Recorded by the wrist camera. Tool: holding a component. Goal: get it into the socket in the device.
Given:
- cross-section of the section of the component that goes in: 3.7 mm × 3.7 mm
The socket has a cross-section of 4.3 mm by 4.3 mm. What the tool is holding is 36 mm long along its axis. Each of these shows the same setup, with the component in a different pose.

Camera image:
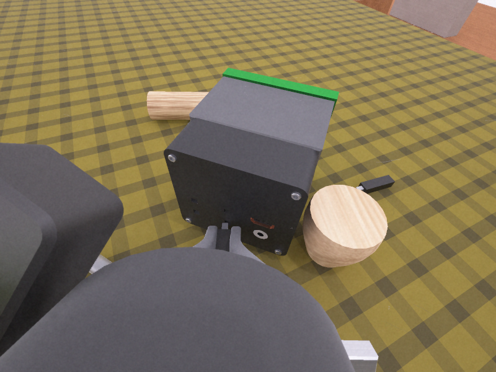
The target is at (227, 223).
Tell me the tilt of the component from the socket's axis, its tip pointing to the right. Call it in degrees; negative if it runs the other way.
-19
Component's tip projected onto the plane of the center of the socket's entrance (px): (226, 222)

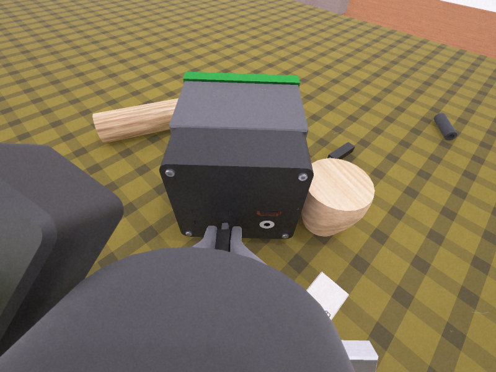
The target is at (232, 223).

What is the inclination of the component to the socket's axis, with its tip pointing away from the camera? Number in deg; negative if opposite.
-1

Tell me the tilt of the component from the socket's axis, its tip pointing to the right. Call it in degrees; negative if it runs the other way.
+1

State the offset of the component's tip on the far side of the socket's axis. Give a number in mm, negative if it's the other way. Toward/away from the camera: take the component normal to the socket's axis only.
0
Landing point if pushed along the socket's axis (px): (225, 223)

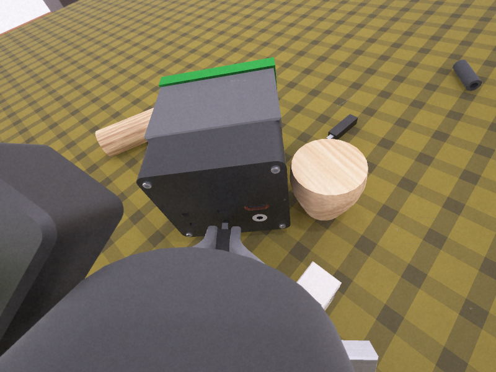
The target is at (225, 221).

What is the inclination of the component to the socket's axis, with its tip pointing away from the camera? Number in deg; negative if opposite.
+4

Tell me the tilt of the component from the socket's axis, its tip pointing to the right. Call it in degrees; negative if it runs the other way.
+2

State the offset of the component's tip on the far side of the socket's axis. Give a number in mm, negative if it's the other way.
-1
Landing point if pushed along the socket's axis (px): (225, 220)

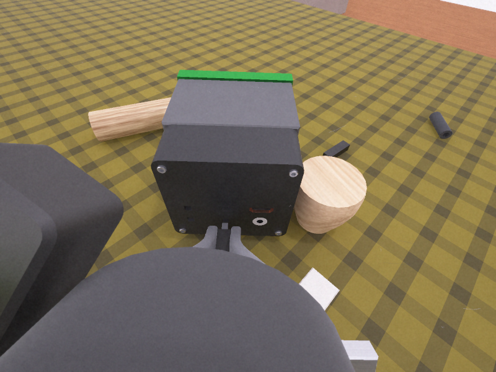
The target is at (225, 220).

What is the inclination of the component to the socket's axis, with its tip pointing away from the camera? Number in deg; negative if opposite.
0

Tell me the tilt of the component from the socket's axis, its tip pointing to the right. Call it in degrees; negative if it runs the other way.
0

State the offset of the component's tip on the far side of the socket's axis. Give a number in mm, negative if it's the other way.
0
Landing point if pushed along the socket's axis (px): (225, 220)

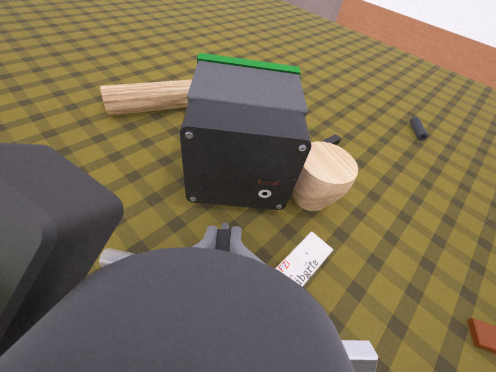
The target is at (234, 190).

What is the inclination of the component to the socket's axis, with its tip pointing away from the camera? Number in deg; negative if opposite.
0

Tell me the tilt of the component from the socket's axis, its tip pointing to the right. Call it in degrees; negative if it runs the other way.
0

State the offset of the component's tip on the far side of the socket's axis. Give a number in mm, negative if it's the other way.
-2
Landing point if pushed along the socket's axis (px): (228, 189)

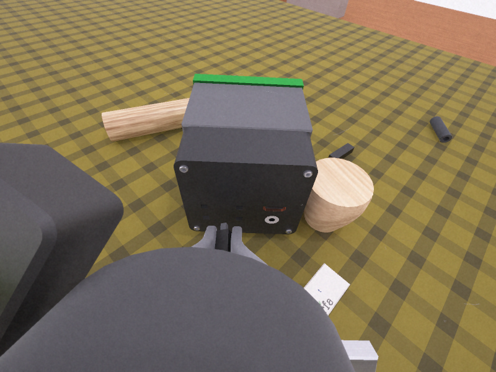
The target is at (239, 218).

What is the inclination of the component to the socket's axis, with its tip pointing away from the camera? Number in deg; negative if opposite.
-3

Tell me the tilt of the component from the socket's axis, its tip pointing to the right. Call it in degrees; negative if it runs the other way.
-2

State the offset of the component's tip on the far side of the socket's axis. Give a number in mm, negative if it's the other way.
-5
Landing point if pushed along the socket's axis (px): (225, 213)

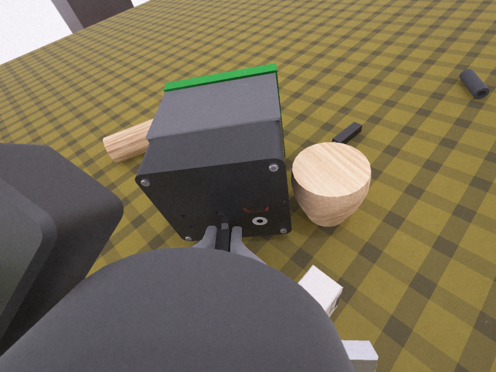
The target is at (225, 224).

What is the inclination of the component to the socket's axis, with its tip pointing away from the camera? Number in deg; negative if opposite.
0

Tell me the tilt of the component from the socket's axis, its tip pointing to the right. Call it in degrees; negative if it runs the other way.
0

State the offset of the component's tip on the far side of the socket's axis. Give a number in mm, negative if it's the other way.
0
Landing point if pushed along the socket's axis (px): (225, 224)

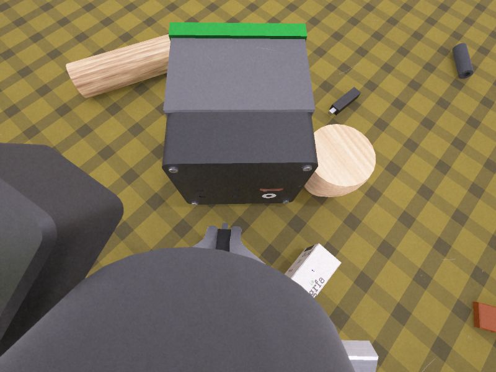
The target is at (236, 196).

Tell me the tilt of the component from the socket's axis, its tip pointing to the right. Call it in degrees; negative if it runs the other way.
+4
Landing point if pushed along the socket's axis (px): (225, 196)
